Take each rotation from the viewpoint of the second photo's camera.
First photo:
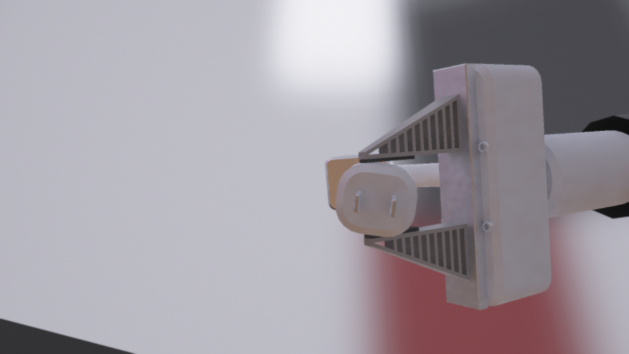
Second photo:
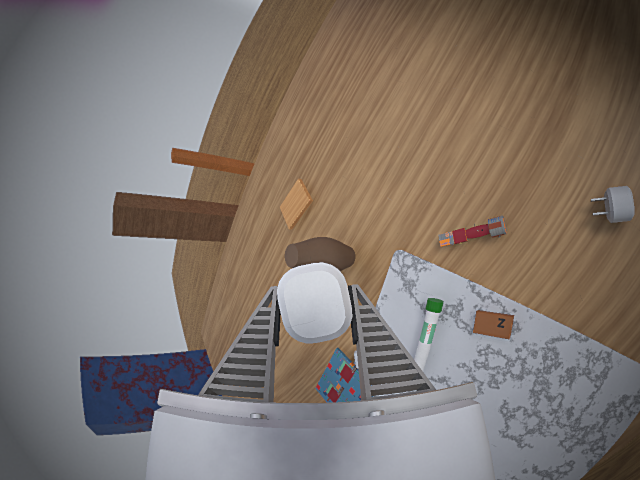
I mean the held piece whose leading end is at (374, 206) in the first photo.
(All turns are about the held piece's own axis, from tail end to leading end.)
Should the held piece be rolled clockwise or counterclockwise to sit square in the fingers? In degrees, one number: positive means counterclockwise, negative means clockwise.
-11
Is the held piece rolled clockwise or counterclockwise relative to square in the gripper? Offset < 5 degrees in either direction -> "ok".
counterclockwise
